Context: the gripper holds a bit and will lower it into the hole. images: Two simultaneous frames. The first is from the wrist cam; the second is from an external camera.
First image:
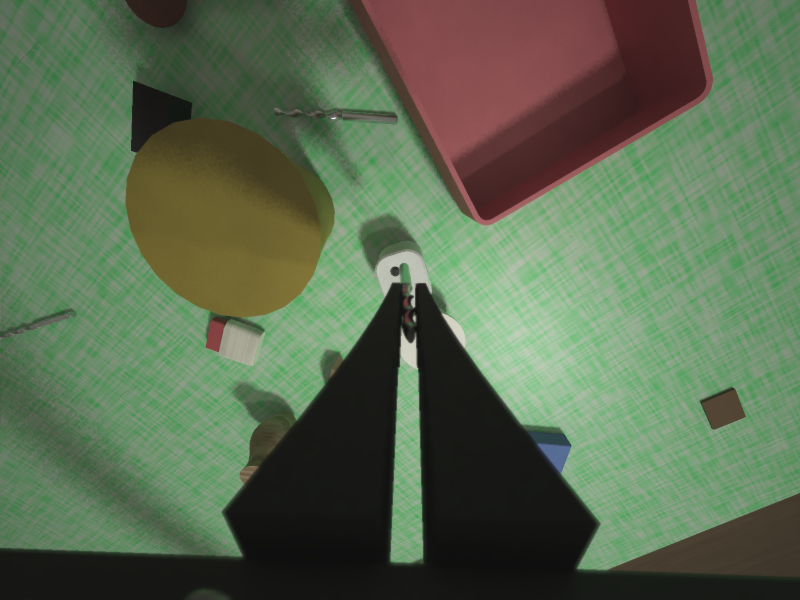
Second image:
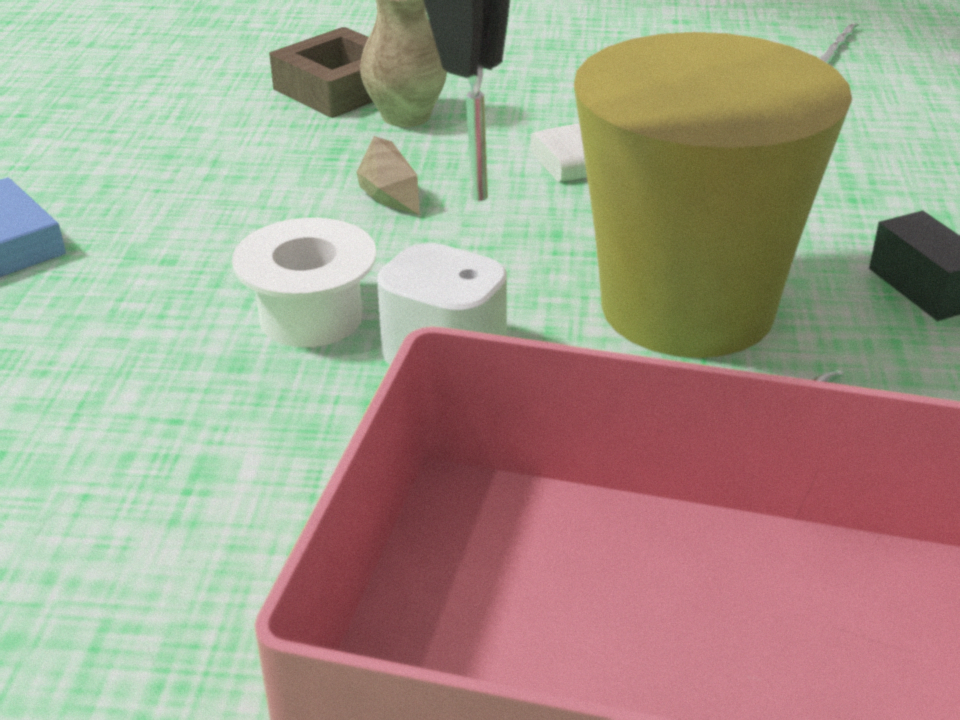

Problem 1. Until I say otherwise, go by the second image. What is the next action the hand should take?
Move the bit 0.0034 m left and 0.0119 m farther from the camera. Then push it straight in.
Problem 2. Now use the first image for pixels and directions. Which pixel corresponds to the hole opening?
[395, 271]
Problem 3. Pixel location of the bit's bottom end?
[404, 267]
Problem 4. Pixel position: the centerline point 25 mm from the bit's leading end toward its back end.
[405, 283]
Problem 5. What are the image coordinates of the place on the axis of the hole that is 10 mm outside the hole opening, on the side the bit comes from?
[394, 276]
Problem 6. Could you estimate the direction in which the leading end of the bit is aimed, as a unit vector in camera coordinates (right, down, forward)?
[-0.01, -0.36, 0.93]
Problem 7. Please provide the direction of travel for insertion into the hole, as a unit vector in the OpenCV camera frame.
[0.03, -0.36, 0.93]
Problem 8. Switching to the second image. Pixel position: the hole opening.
[468, 274]
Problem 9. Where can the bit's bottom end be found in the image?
[479, 198]
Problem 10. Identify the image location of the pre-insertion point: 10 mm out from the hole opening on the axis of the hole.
[468, 245]
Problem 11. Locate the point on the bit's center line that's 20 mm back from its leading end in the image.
[476, 132]
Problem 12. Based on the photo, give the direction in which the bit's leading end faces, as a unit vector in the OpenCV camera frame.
[0.04, 0.79, 0.62]
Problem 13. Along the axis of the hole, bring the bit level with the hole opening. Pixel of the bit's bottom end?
[480, 296]
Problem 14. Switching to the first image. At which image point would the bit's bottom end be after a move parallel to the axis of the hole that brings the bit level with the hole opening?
[404, 252]
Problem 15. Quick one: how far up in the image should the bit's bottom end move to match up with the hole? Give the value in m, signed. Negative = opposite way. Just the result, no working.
-0.0111
